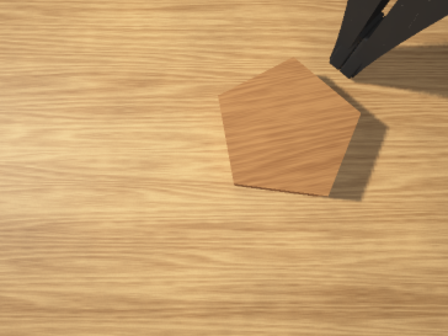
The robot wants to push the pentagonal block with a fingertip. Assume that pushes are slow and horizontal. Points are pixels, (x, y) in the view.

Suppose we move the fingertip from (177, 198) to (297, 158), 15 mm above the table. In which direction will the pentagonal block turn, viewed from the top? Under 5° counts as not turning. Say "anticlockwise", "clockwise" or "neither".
anticlockwise
